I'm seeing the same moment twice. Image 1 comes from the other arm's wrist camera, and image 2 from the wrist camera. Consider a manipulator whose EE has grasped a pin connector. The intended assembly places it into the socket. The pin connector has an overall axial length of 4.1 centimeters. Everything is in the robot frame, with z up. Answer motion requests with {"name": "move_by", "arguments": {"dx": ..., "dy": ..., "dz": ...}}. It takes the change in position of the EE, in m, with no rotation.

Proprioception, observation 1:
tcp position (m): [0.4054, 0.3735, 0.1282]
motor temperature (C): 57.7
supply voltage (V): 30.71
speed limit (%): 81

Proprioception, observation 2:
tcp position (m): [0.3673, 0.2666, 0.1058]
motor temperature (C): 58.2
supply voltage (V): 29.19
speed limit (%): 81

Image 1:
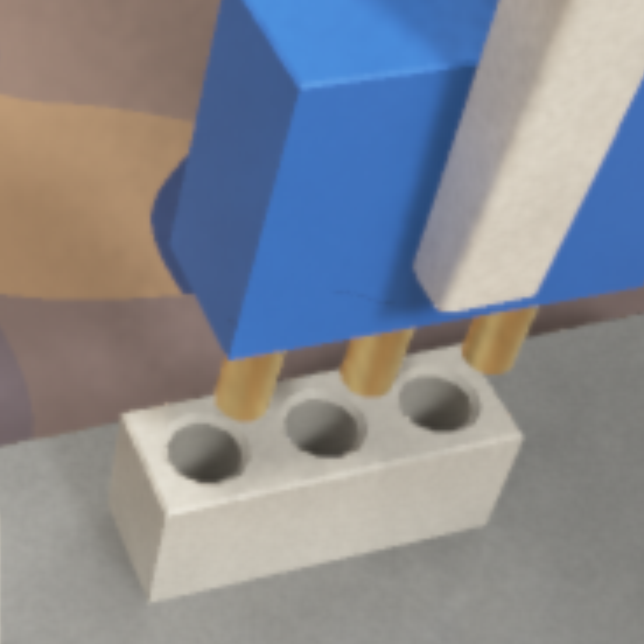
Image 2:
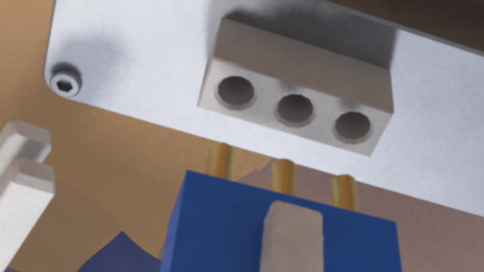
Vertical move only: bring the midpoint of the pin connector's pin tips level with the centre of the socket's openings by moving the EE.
{"name": "move_by", "arguments": {"dx": 0.0000, "dy": 0.0000, "dz": -0.0119}}
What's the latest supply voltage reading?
29.19 V
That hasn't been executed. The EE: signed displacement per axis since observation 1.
[-0.0381, -0.1069, -0.0224]
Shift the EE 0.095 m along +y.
{"name": "move_by", "arguments": {"dx": 0.0000, "dy": 0.0950, "dz": 0.0000}}
